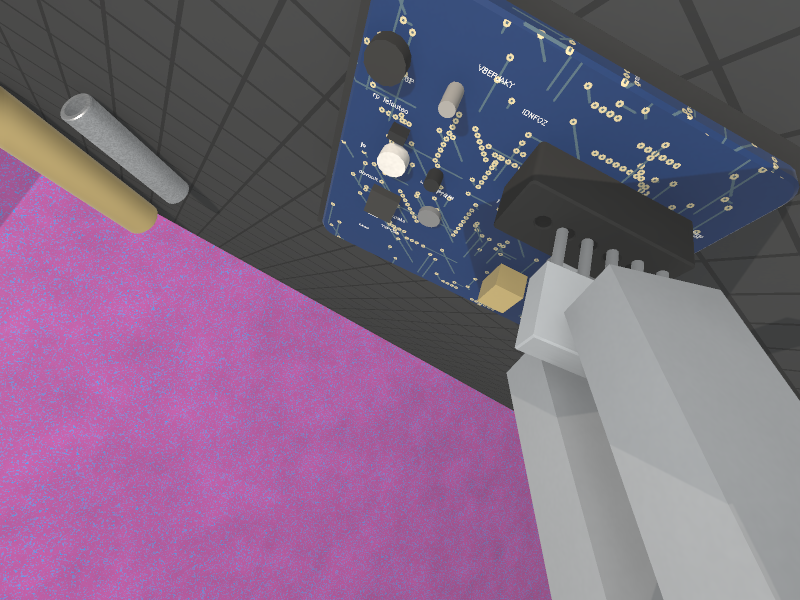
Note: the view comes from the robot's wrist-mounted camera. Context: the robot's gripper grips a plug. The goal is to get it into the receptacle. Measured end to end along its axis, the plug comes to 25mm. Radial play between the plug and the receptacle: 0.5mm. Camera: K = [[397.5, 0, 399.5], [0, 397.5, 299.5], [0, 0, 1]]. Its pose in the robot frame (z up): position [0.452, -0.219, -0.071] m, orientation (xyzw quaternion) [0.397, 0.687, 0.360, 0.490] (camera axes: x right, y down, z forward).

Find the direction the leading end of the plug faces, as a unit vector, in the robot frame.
[0.24, 0.00, -0.97]
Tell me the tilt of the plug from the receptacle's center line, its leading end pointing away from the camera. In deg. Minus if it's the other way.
-0.6
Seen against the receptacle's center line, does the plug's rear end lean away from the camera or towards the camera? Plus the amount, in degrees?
0.6° away
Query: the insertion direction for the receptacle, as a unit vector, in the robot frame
[0.25, 0.00, -0.97]
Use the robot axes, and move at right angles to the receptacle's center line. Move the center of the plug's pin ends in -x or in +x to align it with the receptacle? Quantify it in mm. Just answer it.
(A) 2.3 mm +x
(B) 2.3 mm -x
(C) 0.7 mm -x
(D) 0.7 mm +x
A
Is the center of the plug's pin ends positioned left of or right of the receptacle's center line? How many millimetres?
4.1 mm right
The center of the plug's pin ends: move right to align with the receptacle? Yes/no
no
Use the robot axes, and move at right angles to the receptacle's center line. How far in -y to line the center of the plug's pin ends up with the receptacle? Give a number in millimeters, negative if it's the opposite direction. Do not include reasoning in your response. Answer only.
3.4
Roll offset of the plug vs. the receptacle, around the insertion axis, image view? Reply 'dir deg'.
ccw 5.6
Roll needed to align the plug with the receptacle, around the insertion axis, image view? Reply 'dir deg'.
cw 5.6
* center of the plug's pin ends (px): [612, 252]
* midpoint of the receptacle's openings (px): [588, 246]
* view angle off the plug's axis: 48.6°
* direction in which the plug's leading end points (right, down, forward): [0.33, -0.81, 0.48]
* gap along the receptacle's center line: 1.2 mm
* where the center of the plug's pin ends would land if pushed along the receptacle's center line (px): [613, 248]
